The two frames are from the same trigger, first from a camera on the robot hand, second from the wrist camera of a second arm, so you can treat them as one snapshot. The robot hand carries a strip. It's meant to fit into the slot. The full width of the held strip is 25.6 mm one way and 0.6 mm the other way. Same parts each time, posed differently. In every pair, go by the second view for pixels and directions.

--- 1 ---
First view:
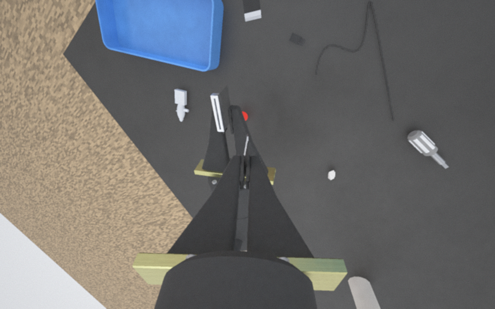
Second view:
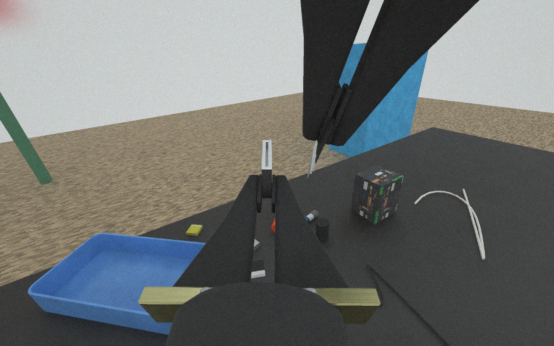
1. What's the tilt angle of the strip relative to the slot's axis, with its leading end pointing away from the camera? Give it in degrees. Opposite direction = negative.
-2
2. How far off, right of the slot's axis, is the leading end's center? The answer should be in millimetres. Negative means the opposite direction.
24
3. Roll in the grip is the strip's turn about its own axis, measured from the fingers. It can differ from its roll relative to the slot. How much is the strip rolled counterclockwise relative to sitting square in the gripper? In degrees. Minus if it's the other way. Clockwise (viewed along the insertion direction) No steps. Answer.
-9
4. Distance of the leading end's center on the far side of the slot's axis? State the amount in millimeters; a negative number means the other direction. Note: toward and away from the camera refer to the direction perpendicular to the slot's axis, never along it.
-21
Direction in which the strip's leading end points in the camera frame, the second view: [-0.26, 0.76, 0.59]

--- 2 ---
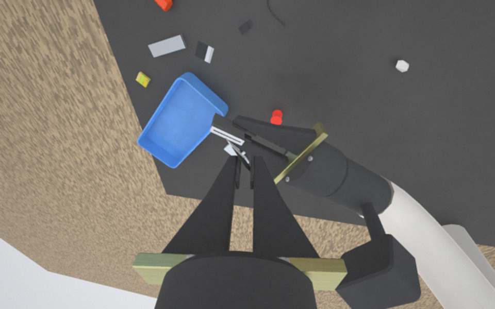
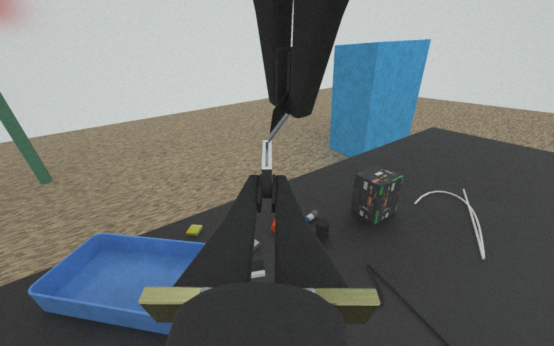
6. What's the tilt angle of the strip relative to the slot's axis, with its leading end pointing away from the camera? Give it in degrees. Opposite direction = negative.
32
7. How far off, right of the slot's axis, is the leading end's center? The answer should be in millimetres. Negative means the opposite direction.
8
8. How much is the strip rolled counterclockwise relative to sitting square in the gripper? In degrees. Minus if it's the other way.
23
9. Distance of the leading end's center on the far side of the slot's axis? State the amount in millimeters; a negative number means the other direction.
-2
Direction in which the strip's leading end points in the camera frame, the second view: [-0.10, 0.33, 0.94]
